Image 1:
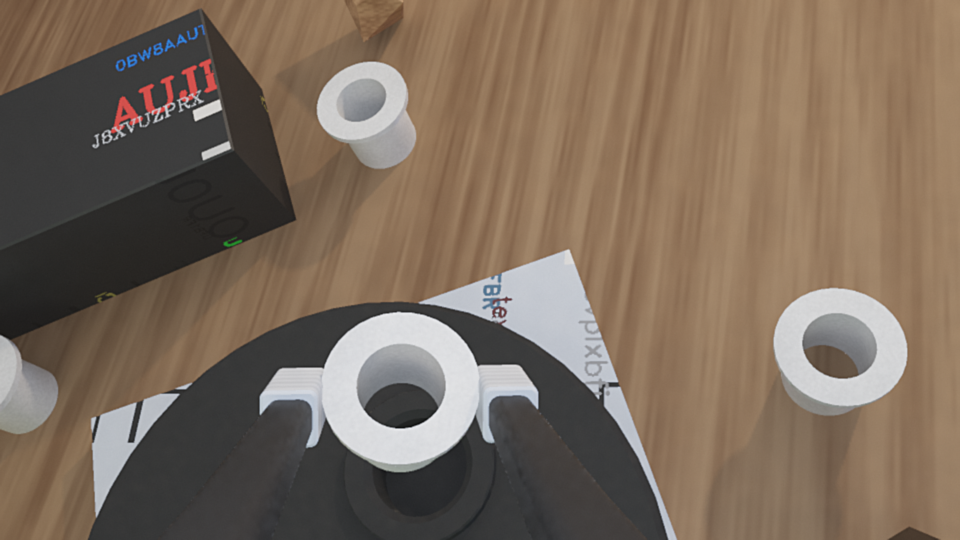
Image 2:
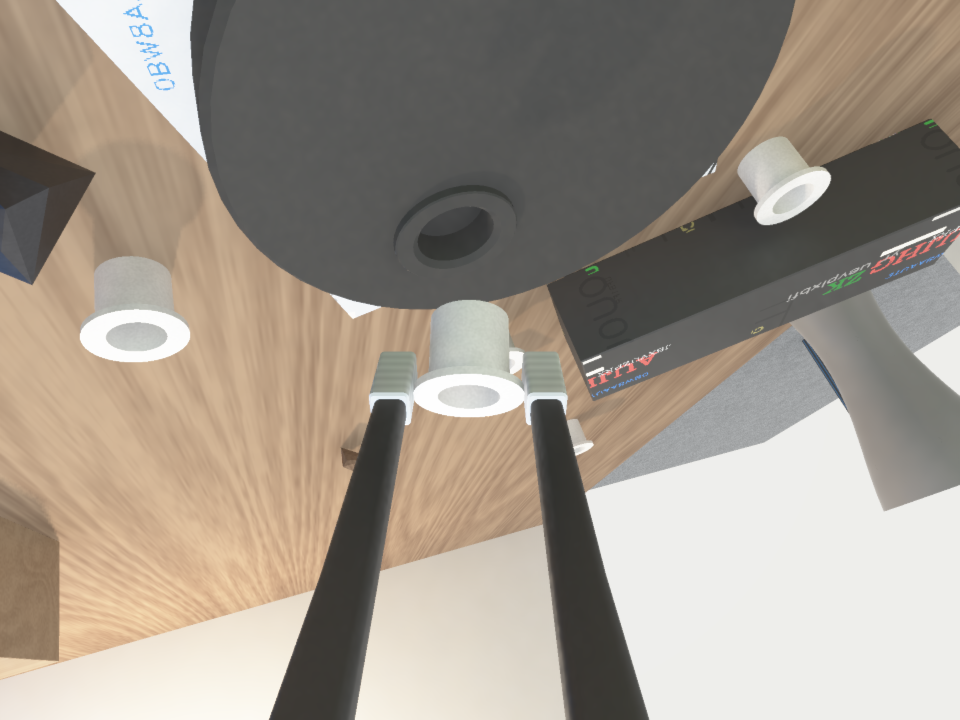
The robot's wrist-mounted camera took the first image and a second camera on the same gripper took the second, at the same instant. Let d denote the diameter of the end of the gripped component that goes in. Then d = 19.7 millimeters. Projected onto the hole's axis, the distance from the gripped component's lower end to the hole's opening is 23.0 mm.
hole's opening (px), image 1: (416, 464)
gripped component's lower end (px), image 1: (401, 420)
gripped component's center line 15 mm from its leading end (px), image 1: (401, 396)
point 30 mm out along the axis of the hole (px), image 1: (369, 430)
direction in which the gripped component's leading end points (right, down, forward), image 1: [-0.09, 0.44, 0.89]
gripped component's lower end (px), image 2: (469, 320)
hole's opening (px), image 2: (457, 239)
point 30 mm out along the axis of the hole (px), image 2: (493, 333)
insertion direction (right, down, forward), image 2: [-0.30, -0.85, 0.43]
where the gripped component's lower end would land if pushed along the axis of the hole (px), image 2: (444, 250)
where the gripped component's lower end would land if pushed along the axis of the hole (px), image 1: (434, 447)

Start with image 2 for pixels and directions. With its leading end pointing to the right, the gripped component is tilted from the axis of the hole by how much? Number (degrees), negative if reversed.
18

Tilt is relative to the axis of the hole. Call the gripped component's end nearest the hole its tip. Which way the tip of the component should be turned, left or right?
It should be turned to the left.

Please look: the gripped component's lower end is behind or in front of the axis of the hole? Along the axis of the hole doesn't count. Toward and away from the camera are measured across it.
behind

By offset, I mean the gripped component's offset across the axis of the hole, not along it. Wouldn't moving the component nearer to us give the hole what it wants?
Yes

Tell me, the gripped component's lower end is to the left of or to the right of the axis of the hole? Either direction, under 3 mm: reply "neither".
left

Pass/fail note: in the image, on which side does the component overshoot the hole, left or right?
Left

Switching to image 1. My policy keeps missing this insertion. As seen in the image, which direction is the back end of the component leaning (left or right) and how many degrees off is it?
Right, 18 degrees

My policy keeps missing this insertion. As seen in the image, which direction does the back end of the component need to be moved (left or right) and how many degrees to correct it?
Left, 18 degrees

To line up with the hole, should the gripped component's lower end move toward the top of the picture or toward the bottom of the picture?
down

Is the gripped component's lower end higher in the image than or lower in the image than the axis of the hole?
higher
